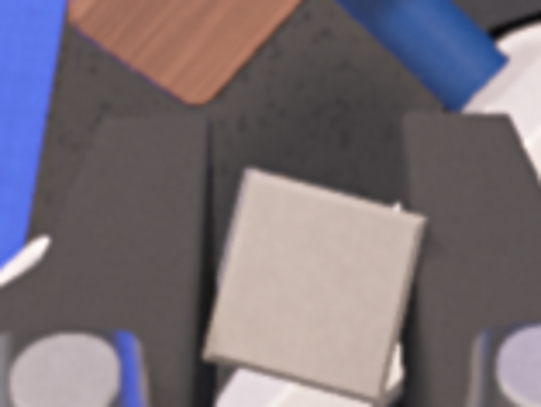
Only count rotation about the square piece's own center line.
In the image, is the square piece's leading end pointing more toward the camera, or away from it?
Away

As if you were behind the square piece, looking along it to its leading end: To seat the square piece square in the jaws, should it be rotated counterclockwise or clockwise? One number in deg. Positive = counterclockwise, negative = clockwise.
+15

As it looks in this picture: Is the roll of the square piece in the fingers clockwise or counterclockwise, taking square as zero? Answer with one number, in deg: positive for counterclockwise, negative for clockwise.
-15

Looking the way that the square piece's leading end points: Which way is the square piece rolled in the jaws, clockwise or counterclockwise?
Clockwise
